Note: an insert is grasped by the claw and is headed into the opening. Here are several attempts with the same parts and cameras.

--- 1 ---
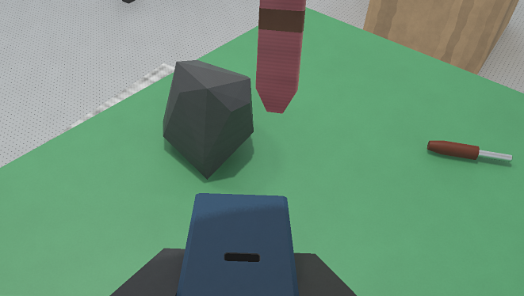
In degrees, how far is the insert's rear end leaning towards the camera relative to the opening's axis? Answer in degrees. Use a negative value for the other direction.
-0.1
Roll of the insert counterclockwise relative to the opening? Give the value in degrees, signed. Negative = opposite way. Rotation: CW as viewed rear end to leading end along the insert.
-14.8
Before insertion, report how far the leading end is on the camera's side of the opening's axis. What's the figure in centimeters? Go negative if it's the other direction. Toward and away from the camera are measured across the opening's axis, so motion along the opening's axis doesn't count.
+0.2
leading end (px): [275, 111]
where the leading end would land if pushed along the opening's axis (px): [264, 268]
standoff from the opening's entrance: 2.2 cm

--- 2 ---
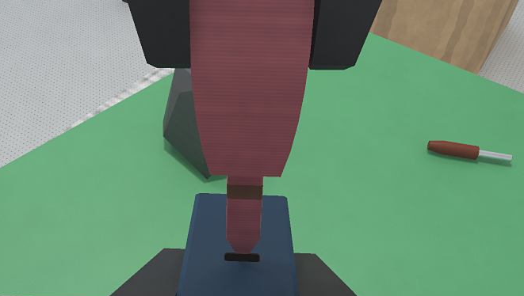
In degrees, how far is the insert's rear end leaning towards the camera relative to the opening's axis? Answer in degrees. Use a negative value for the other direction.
-0.2
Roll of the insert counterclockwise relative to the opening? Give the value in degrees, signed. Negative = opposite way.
0.0
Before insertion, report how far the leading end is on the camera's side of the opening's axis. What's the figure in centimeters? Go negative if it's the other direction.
0.0
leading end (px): [242, 252]
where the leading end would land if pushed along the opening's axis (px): [242, 257]
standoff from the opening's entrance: 0.1 cm

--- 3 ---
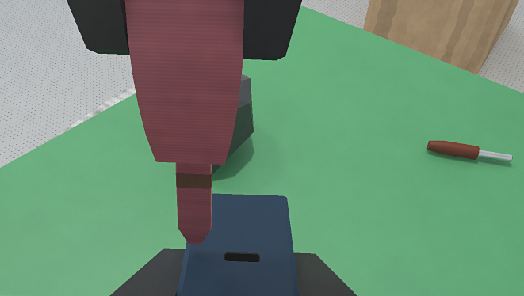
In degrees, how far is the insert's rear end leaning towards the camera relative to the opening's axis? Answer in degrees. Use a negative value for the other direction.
-2.0
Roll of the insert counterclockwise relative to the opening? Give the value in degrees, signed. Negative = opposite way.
-0.8
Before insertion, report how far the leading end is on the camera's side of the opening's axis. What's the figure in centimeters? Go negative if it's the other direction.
-0.1
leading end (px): [195, 242]
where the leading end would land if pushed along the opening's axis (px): [195, 250]
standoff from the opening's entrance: 0.1 cm

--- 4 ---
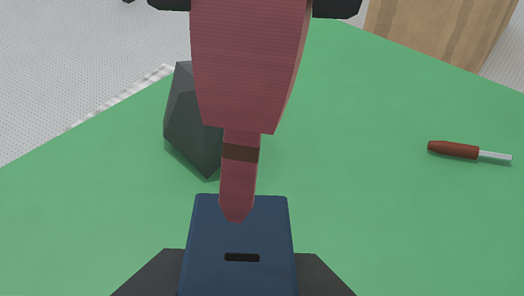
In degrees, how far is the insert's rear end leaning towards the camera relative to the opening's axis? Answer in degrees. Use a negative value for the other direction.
-5.2
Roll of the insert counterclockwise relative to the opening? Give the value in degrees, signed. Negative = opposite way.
-11.1
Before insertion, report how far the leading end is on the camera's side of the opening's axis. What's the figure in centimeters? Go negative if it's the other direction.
0.0
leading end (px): [234, 221]
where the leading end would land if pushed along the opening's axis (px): [233, 256]
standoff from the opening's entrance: 0.6 cm

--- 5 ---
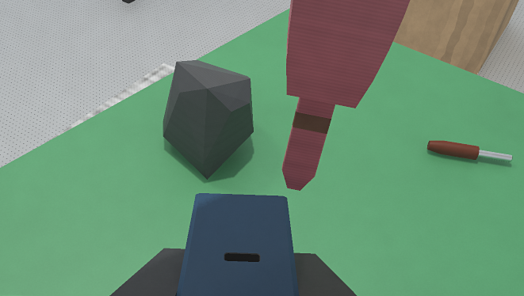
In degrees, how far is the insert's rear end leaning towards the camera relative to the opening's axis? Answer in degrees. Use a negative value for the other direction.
-1.6
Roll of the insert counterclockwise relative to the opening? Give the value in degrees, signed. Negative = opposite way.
-3.8
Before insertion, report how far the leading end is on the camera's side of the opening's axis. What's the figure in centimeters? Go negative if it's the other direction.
-0.5
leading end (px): [293, 188]
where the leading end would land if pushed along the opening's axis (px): [288, 239]
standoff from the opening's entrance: 0.9 cm
